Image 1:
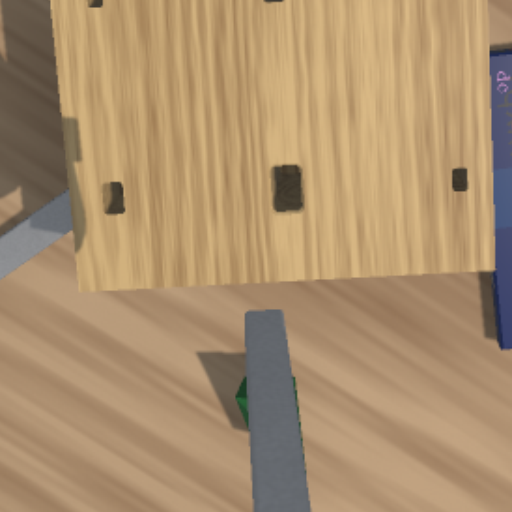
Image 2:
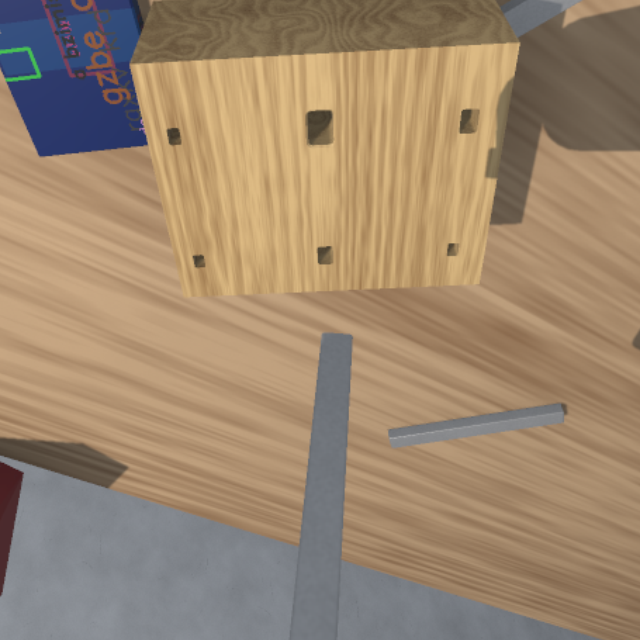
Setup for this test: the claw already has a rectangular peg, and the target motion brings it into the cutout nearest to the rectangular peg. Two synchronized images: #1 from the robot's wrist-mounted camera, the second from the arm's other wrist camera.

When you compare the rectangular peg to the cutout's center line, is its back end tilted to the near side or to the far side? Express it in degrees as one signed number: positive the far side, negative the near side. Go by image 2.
-6.9

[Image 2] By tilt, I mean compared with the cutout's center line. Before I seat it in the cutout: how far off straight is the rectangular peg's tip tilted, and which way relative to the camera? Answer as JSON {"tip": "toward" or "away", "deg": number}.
{"tip": "away", "deg": 6.9}

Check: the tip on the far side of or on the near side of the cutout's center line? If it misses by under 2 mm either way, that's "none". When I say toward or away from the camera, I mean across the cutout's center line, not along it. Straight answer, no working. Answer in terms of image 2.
none

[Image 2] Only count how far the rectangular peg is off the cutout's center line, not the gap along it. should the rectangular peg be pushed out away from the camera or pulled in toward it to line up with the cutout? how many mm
pushed out away from the camera, 0.9 mm

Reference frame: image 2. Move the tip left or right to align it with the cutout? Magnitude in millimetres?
left, 0.1 mm
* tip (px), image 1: (264, 338)
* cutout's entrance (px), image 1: (286, 189)
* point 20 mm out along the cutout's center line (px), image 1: (281, 218)
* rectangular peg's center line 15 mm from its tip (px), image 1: (271, 409)
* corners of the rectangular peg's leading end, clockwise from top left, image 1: (244, 310), (283, 308), (283, 366), (245, 368)
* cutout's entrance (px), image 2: (320, 129)
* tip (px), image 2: (336, 351)
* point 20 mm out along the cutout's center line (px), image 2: (324, 179)
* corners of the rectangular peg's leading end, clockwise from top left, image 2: (321, 331), (353, 333), (350, 371), (320, 369)
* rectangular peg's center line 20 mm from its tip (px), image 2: (328, 453)
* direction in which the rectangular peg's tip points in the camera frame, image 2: [0.11, -0.56, 0.82]
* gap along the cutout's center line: 68.4 mm
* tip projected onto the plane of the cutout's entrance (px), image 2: (320, 125)
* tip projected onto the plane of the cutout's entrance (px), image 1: (286, 193)

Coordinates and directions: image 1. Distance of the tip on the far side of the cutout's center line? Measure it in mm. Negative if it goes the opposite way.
0.9
